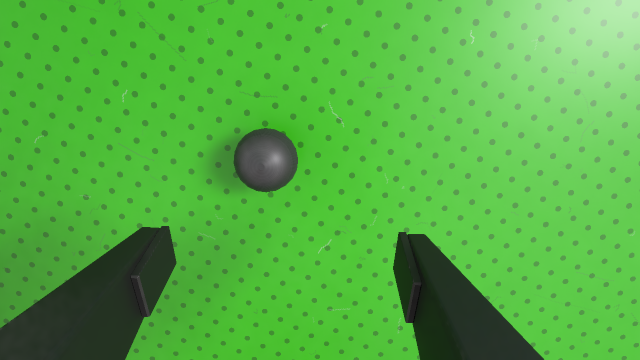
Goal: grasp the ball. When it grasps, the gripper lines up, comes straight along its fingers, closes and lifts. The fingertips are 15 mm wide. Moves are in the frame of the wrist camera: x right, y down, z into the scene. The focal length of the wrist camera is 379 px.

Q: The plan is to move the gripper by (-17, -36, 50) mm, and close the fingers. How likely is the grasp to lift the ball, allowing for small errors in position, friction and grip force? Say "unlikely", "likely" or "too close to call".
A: too close to call

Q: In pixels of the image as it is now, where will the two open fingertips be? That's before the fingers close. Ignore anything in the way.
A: (178, 146) and (334, 150)

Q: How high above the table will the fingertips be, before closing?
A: 22 mm
